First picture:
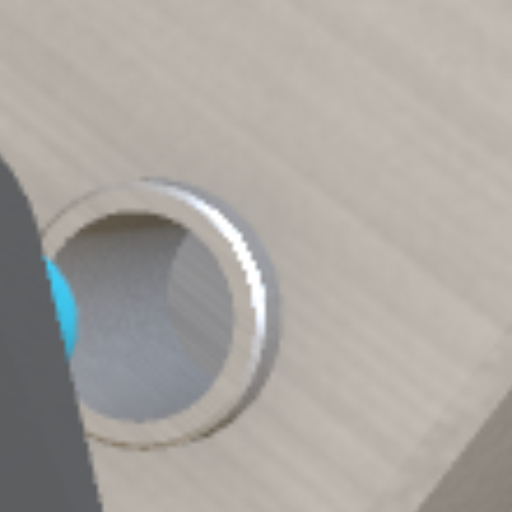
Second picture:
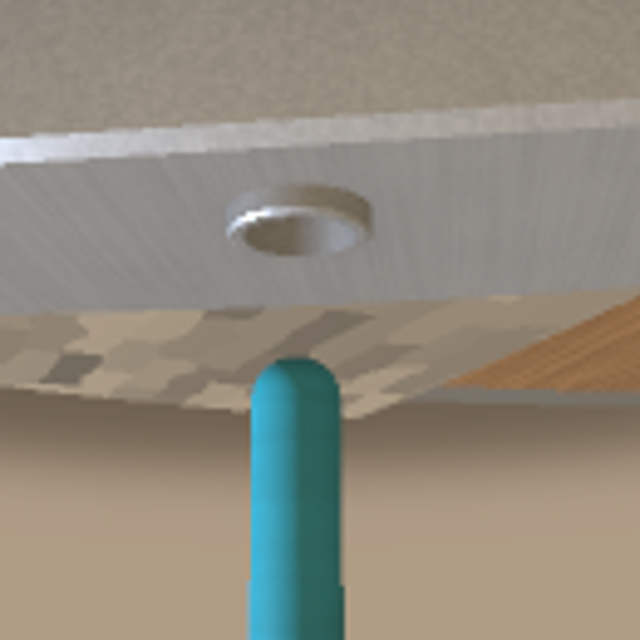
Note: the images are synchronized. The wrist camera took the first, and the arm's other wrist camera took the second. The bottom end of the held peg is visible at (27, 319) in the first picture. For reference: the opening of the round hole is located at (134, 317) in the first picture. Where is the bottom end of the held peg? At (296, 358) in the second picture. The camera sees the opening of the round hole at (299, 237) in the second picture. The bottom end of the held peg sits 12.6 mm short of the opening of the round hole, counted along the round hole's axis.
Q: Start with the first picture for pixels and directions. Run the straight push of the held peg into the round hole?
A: Yes. It's lined up and straight, so guide it straight in.
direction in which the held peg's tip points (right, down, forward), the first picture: [0.54, -0.10, 0.83]
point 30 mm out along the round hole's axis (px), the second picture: (300, 528)
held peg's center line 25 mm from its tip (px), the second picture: (296, 606)
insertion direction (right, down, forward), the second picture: [0.00, -0.91, 0.42]
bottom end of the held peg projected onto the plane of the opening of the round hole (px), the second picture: (296, 240)
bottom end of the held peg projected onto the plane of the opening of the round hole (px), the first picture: (128, 302)

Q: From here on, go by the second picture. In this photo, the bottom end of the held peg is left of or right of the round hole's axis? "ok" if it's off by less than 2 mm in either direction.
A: ok
